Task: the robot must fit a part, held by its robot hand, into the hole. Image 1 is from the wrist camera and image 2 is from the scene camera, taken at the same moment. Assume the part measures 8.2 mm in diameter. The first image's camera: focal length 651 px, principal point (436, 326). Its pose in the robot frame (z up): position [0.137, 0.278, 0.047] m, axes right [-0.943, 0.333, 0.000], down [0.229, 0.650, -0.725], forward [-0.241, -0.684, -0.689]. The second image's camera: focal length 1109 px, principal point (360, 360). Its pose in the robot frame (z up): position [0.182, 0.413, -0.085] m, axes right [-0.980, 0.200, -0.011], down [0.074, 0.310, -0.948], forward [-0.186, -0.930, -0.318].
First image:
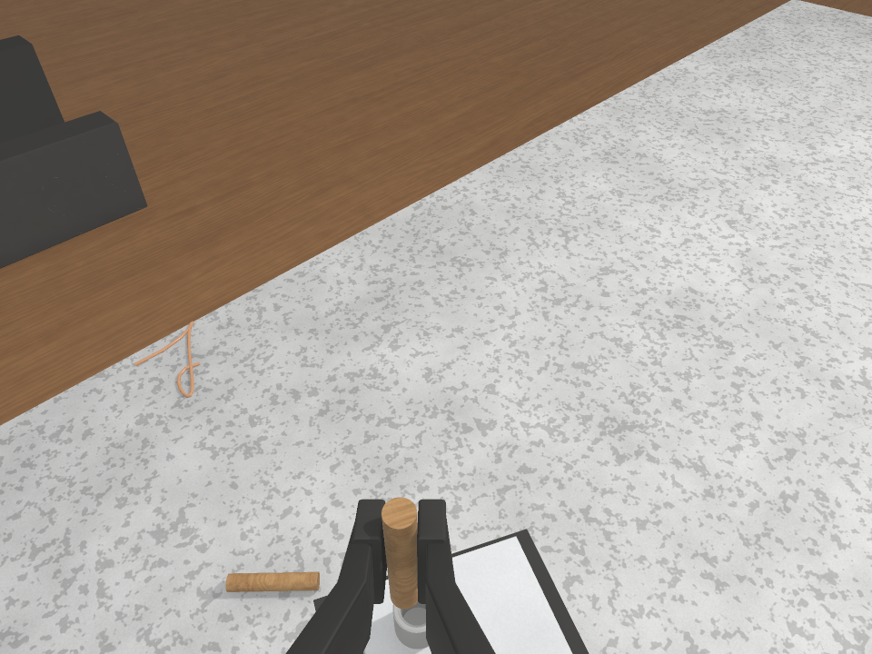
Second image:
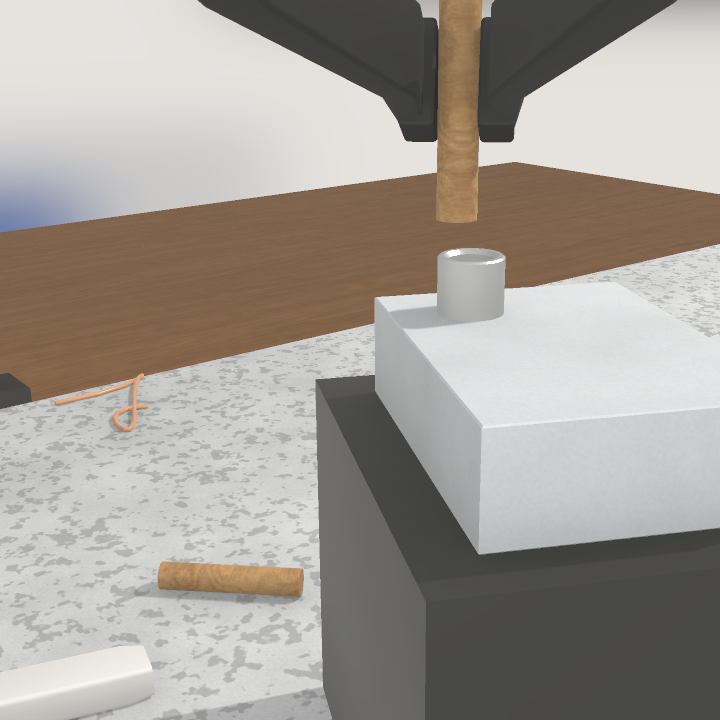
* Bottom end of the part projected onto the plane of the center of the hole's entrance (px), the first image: (405, 605)
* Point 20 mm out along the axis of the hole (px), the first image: (415, 574)
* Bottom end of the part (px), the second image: (456, 218)
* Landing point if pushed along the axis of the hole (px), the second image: (456, 254)
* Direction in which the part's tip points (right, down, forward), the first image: [0.00, 0.73, 0.69]
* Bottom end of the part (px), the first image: (405, 594)

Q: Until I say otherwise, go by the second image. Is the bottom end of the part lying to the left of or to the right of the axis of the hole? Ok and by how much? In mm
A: Left, 3.1 mm

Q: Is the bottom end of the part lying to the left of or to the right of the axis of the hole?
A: Left
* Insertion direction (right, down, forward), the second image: [0.01, 0.95, 0.32]
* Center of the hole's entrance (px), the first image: (417, 607)
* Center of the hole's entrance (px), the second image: (471, 255)

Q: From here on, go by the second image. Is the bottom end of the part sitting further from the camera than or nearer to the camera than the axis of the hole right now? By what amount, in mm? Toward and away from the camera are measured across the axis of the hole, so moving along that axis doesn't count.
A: Further, 0.6 mm

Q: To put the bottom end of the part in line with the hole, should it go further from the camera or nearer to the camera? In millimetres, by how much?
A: Nearer, 0.6 mm
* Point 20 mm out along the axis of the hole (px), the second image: (473, 155)

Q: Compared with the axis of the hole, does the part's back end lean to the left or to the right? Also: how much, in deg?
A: 0°
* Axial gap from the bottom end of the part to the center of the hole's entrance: 7.3 mm

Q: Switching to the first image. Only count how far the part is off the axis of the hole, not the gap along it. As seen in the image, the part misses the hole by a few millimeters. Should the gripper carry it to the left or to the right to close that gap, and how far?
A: To the right, 3.1 mm

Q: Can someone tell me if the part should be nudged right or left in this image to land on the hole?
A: It should be nudged right.
